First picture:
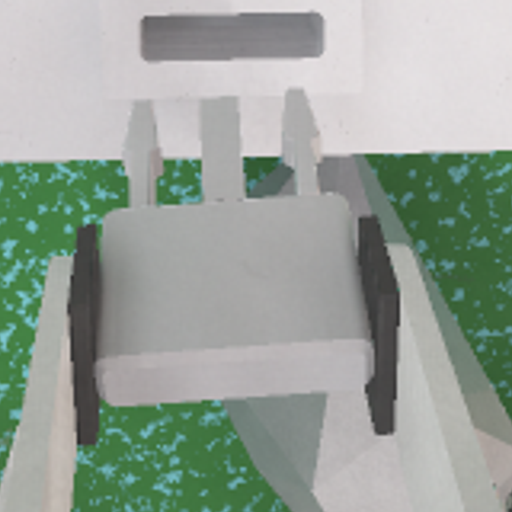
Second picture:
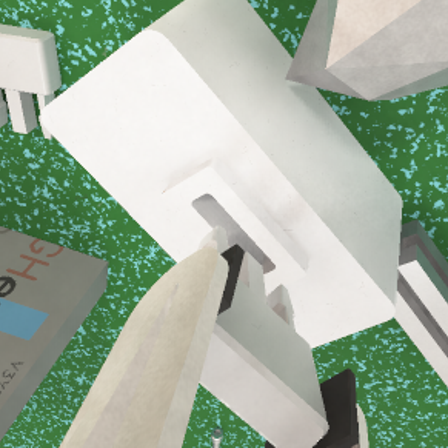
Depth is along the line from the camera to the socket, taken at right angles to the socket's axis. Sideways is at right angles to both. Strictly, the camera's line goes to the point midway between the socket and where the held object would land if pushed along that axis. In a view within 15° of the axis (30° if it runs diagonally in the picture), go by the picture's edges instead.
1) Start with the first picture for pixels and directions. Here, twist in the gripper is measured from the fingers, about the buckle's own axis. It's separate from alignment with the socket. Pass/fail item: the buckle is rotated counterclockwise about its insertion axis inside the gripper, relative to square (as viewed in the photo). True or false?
True
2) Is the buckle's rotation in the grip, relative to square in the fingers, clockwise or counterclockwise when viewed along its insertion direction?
Counterclockwise
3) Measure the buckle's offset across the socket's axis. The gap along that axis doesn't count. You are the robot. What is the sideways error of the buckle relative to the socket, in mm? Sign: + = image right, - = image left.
-3 mm
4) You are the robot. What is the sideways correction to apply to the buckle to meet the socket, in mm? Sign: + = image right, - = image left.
+3 mm
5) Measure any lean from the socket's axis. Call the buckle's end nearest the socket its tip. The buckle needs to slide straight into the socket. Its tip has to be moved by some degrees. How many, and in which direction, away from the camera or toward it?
26 degrees, away from the camera.
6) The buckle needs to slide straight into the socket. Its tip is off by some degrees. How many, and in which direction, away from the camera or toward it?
26 degrees, toward the camera.
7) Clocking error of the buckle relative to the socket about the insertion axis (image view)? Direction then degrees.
CCW 4 deg
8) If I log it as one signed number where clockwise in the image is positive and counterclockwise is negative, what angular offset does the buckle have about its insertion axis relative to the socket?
-4°
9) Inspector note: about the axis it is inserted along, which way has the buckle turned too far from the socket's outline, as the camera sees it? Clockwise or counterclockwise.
counterclockwise
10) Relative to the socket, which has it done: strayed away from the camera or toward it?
away
